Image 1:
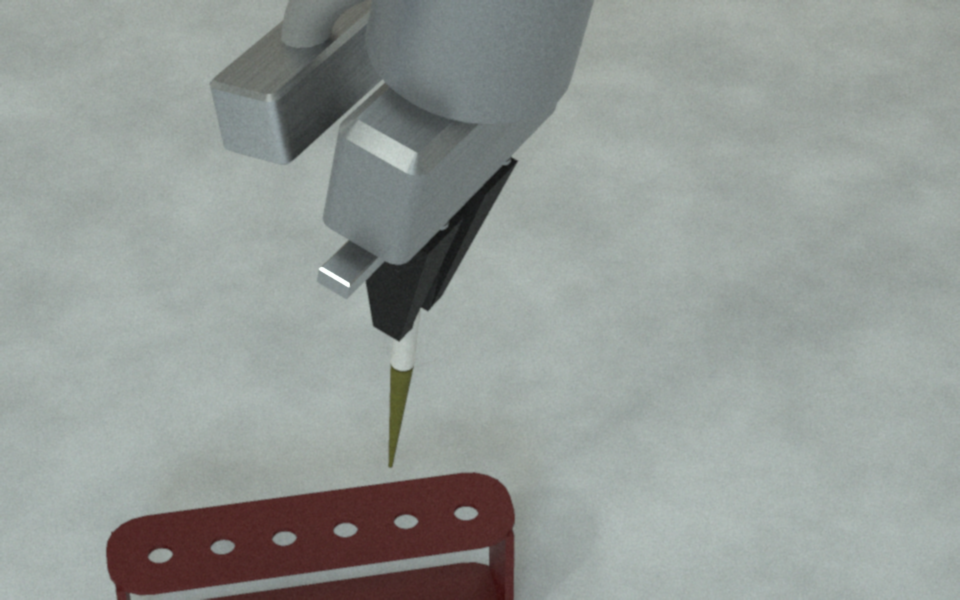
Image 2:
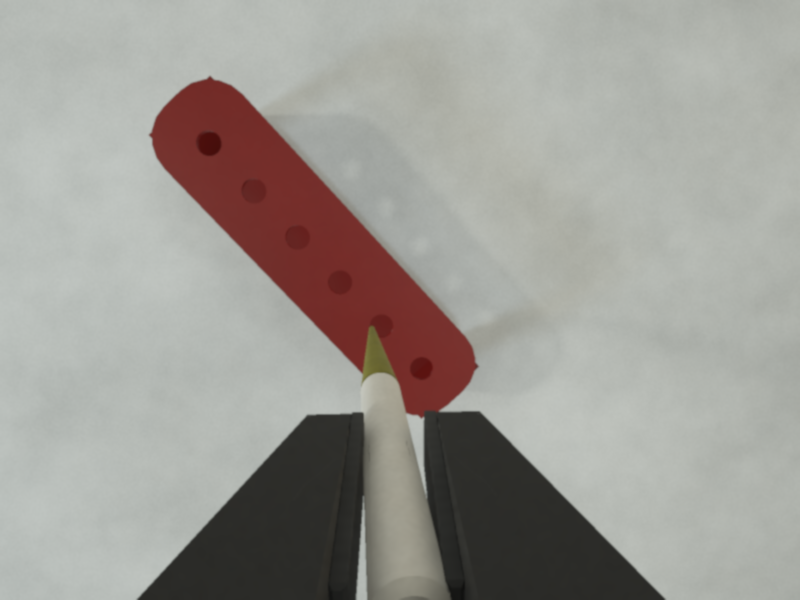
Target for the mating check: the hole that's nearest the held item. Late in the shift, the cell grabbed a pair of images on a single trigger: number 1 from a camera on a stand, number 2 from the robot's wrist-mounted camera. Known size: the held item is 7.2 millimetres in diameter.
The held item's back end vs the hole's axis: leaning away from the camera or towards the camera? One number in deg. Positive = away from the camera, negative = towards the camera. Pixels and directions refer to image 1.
-1
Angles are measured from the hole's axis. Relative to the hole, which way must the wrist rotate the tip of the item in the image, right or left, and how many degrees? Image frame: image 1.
Right, 6 degrees
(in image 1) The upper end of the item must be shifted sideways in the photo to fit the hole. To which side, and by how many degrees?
Left, 6°
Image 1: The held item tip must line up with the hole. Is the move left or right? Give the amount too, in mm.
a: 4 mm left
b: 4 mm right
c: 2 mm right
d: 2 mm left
b
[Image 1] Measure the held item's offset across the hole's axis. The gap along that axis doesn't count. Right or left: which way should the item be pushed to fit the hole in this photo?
It should be pushed to the right.
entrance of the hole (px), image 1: [406, 519]
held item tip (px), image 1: [390, 466]
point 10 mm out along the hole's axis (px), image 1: [405, 497]
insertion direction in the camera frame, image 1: [0.00, 0.78, 0.63]
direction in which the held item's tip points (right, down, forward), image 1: [-0.11, 0.77, 0.63]
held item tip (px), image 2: [371, 328]
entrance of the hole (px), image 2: [381, 326]
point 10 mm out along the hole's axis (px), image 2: [381, 331]
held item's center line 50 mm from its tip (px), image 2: [382, 404]
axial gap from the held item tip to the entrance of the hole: 25 mm
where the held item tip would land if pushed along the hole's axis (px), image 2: [372, 315]
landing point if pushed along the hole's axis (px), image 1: [392, 521]
